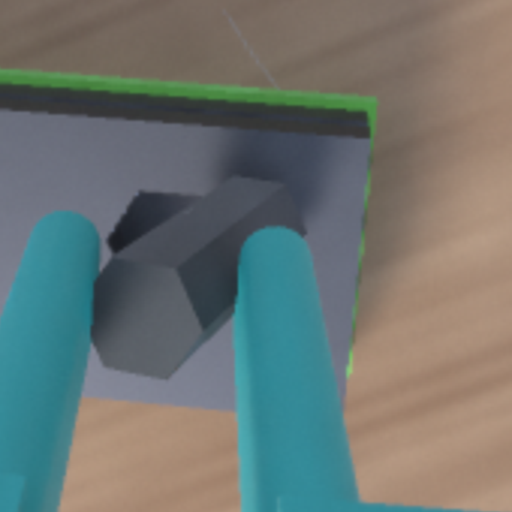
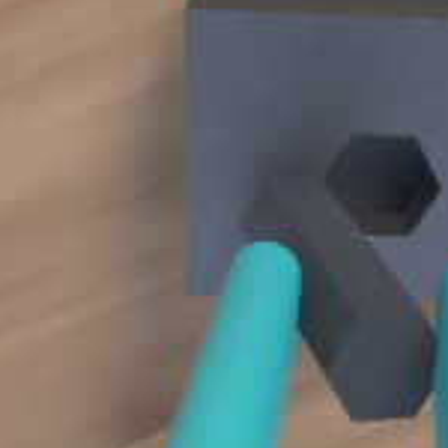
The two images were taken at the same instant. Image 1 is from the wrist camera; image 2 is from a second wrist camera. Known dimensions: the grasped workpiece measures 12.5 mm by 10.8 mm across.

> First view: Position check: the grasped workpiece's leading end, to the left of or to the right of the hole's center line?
Right

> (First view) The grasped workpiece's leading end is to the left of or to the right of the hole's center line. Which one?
Right

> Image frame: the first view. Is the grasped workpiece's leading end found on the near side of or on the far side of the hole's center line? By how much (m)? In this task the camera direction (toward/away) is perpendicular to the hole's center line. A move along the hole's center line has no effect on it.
0.0062 m to the near side

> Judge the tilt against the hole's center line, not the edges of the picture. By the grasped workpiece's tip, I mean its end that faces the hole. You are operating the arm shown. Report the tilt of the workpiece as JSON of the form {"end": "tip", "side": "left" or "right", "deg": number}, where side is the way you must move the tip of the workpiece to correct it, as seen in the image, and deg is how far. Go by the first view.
{"end": "tip", "side": "left", "deg": 13}

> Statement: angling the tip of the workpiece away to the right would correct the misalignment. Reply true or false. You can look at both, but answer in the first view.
false
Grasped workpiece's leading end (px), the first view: (255, 224)
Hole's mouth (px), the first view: (166, 245)
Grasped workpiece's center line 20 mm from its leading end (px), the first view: (201, 268)
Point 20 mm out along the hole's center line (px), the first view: (145, 295)
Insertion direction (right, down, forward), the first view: [0.12, -0.26, 0.96]
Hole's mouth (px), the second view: (380, 187)
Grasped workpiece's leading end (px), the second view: (290, 221)
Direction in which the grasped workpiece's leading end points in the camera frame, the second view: [-0.27, -0.39, 0.88]
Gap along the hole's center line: 0.0016 m
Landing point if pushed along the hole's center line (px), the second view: (290, 216)
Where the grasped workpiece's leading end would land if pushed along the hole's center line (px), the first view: (256, 221)
